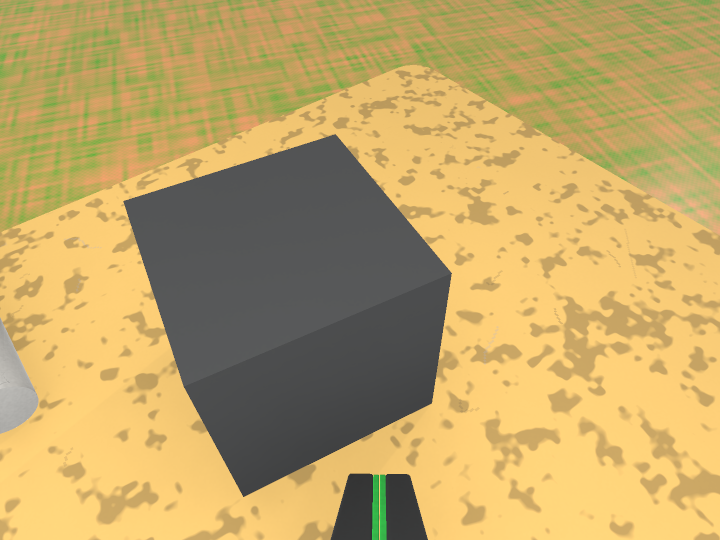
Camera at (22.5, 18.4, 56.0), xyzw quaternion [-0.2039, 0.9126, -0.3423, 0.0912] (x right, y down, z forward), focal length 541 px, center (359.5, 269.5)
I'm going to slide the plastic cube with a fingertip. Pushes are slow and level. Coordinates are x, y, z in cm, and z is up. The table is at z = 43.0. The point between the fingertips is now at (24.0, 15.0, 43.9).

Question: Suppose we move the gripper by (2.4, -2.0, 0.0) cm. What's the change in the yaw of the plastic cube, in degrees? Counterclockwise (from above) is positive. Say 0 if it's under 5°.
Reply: 0

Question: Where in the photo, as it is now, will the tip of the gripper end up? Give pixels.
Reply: (323, 394)

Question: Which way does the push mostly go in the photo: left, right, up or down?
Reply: up

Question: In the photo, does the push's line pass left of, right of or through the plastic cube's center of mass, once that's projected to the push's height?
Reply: Through it

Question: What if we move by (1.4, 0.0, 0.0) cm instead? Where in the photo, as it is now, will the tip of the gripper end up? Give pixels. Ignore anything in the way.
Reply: (320, 483)

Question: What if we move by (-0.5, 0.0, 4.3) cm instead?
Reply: (407, 434)
